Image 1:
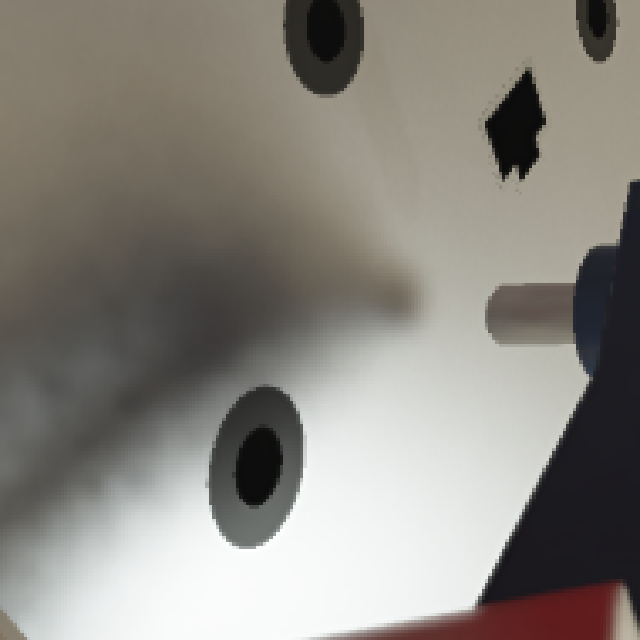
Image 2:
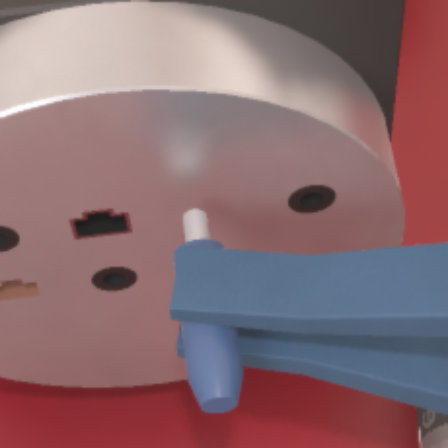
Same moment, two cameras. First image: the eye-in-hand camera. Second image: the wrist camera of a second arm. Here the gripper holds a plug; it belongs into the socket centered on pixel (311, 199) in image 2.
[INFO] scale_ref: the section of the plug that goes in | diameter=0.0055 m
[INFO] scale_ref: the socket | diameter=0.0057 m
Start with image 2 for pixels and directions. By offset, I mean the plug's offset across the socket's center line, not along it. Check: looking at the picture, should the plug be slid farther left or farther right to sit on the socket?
Farther right
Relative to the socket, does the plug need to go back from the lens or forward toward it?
Back from the lens, 9.5 mm.
